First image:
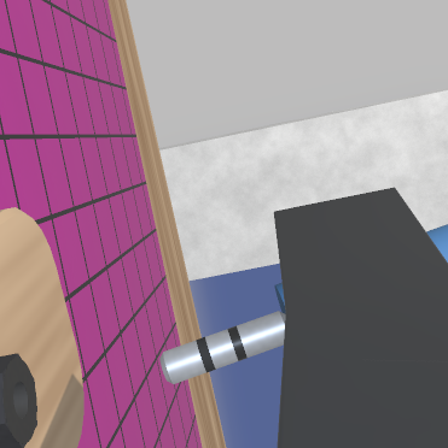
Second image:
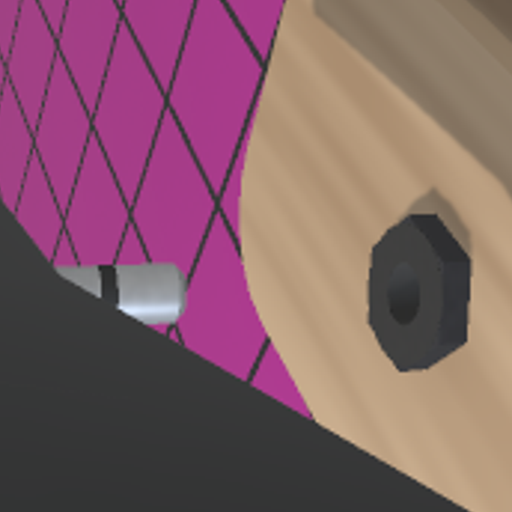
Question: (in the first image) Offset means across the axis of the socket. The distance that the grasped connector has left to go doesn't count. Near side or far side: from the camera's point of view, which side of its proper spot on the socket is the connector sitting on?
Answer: Far side
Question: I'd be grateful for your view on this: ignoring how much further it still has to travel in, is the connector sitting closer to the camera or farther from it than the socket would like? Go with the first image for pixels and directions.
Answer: farther
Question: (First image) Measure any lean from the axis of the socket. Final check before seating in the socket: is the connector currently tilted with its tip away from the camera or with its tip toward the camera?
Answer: It is tilted with its tip 6° toward the camera.
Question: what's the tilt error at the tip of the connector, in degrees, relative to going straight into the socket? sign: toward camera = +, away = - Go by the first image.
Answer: +6°
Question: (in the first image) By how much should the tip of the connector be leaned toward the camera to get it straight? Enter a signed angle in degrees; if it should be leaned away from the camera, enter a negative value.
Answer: -6°
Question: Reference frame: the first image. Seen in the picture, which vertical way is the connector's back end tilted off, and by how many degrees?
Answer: Up, 9°
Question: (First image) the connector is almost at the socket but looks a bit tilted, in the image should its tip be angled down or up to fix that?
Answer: its tip should be angled up.
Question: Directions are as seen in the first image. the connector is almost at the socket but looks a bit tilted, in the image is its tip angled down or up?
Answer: its tip is angled down.
